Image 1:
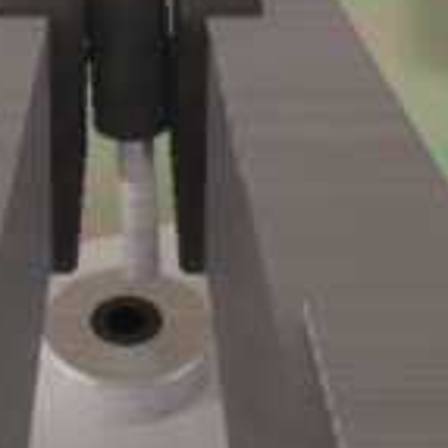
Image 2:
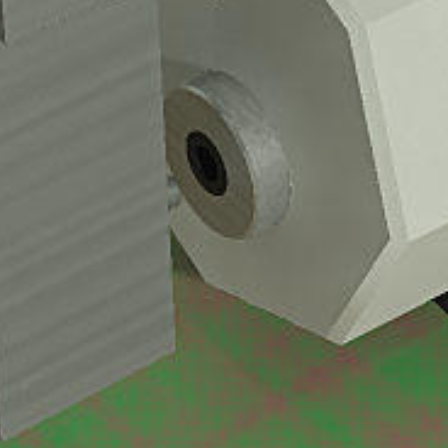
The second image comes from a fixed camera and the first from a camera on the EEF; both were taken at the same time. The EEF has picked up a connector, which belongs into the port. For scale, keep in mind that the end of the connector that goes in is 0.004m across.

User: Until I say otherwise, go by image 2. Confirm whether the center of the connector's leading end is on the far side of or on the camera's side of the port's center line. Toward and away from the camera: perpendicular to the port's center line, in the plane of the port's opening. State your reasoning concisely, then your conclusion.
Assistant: Image 2: leading end at x=173, y=187, port at x=206, y=163
Image 1: leading end at x=142, y=274, port at x=126, y=320
Let g be the gap along the axis, d the offset away from image 2's camera, and s the offset downward in image 2
s ≈ 0.8 mm
In image 2 it looks 4.4 mm out along the axis: 0.89 g + 0.46 d = 4.4
In image 1 it looks 1.8 mm across the axis (right is positive): 0.7 d - 0.71 s = 1.8
Solving: g = 3.2 mm, d = 3.4 mm
Final answer: far side
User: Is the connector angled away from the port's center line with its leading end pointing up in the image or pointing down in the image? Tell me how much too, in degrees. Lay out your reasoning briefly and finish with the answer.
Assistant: Leading end at x=173, y=187
10 mm back along its center line: x=102, y=224
If it were straight, that would be at x=99, y=222
The difference has a component of 3.5 px down in the image
At about 9.29 px/mm, that's 3.5 / 9.29 = 0.4 mm
Its back end leans asin(0.4 / 10) = 2° that way, so its leading end points up in the image
Final answer: 2 degrees up
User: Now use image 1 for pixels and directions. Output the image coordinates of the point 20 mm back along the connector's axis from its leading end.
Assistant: x=132, y=103
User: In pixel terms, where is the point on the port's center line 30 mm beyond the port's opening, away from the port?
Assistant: x=125, y=52
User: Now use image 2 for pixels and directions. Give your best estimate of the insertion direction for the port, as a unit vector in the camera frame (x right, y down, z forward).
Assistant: [0.83, -0.33, 0.45]
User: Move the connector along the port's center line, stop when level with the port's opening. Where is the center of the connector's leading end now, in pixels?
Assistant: x=197, y=176
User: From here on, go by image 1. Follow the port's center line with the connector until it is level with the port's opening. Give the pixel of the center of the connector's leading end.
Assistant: x=142, y=301
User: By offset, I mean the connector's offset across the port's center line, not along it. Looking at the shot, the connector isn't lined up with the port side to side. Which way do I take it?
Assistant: Left
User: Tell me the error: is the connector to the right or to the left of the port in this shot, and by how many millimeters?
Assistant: To the right, 1.7 millimeters
